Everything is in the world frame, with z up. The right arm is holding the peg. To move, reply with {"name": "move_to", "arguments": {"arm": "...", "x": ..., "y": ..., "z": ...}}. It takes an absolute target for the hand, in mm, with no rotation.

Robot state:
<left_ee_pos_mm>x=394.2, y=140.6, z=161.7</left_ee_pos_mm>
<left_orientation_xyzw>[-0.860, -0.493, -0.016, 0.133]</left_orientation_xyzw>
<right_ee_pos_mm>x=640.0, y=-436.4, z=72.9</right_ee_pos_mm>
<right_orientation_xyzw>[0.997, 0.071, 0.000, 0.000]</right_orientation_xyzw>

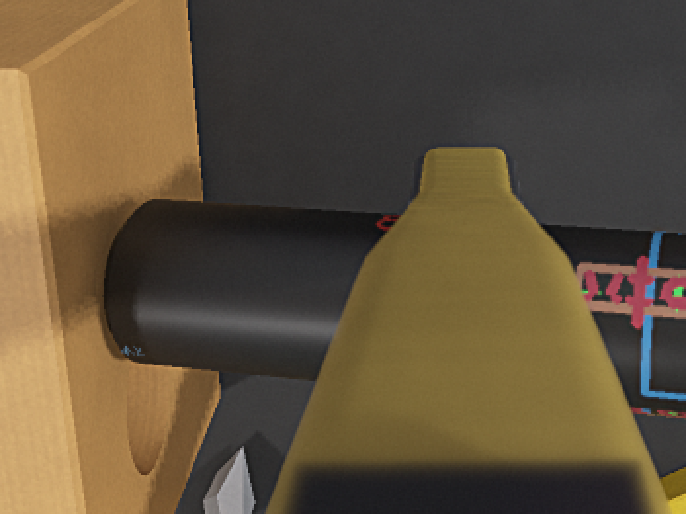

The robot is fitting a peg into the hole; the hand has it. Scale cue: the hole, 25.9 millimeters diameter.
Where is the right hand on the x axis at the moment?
640.0
